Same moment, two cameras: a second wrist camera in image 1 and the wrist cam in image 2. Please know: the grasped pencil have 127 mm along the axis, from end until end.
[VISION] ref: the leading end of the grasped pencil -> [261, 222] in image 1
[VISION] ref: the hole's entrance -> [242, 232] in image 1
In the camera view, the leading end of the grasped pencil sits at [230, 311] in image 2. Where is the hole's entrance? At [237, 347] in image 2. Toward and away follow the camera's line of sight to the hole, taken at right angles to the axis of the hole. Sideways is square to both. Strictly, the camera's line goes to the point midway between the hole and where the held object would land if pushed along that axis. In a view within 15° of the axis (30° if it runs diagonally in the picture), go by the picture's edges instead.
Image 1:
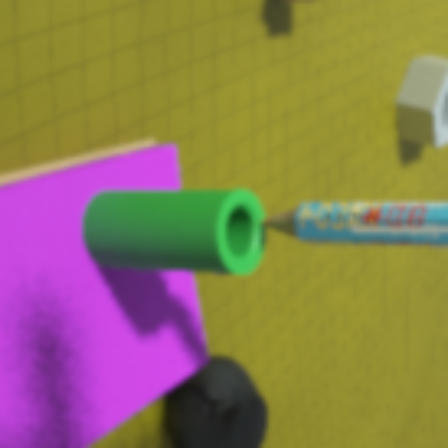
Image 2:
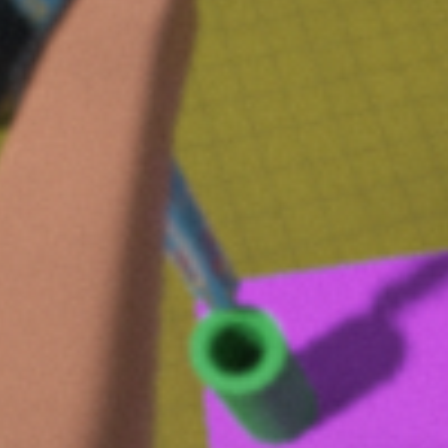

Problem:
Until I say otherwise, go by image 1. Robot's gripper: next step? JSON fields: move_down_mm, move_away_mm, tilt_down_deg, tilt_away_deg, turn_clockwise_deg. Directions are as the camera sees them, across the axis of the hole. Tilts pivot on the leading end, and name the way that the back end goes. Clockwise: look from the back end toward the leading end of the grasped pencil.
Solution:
{"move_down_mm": 1.7, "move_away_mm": -5.6, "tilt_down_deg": 0, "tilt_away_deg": 0, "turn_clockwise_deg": 0}
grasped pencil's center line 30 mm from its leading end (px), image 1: [404, 224]
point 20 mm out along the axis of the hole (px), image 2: [210, 305]
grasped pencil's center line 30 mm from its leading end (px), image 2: [189, 240]
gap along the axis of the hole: 0 mm
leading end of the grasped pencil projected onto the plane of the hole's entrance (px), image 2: [231, 311]
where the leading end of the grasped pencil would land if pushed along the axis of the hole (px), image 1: [261, 222]
